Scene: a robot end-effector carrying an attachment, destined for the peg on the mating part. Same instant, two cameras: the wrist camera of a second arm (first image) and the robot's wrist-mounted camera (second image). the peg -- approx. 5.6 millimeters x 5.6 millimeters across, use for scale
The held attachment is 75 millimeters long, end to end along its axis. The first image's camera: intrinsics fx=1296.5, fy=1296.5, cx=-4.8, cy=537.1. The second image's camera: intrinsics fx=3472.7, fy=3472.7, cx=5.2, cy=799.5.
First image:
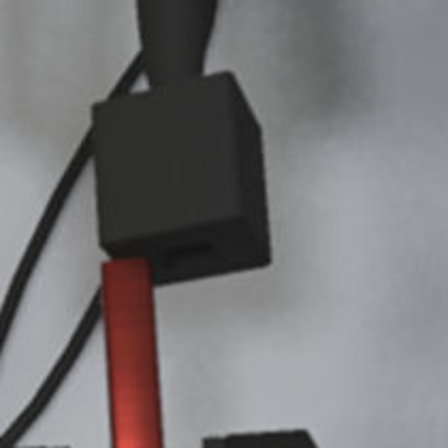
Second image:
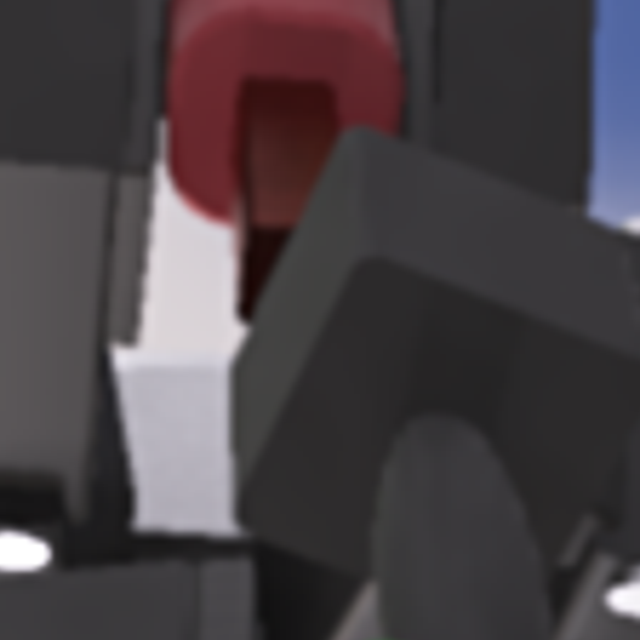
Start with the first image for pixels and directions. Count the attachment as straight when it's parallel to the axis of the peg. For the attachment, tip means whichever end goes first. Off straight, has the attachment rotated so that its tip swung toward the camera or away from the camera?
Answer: Away from the camera
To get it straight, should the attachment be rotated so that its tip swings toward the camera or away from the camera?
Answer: Toward the camera
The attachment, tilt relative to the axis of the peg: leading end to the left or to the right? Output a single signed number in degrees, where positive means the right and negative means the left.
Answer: 0
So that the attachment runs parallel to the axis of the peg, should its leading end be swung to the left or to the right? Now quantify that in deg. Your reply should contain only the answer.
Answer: 0°
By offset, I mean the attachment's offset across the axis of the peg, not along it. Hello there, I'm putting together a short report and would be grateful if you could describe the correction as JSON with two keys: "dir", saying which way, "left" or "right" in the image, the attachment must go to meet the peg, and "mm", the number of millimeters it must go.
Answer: {"dir": "left", "mm": 6.7}
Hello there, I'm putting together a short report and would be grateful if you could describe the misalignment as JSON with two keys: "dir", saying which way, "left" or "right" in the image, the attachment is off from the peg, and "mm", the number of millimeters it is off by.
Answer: {"dir": "right", "mm": 6.7}
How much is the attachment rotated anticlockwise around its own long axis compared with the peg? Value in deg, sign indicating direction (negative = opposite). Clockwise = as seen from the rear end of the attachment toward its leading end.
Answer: -18
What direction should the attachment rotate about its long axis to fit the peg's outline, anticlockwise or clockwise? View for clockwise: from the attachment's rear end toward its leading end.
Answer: anticlockwise
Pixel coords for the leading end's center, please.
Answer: (187,256)
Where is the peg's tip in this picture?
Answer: (125,269)
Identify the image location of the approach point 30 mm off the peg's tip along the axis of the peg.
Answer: (110,22)
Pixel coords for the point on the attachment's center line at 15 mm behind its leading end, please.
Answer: (178,126)
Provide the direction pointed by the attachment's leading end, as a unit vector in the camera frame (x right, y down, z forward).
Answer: [0.04, 0.98, -0.17]
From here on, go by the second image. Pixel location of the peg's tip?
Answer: (293,279)
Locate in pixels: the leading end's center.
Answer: (423,306)
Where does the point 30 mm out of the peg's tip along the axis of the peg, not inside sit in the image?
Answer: (312,539)
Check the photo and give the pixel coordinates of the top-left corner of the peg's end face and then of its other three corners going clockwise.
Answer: (244,222), (354,231), (342,334), (233,325)
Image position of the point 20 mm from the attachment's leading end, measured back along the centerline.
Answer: (447,489)
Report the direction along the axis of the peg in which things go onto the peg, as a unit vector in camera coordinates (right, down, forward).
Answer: [0.04, -0.51, 0.86]
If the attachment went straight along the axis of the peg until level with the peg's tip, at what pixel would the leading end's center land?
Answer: (422,300)
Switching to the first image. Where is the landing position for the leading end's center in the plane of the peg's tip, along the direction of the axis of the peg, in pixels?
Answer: (188,263)
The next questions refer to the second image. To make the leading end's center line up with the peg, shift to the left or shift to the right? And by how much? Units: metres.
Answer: 0.0064 m left
